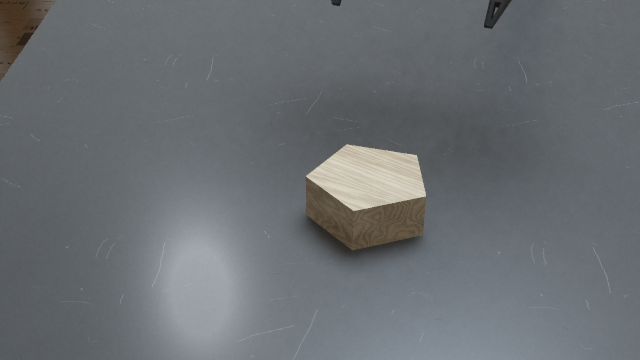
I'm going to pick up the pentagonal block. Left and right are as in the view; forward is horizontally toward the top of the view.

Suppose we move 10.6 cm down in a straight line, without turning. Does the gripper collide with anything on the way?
Yes.
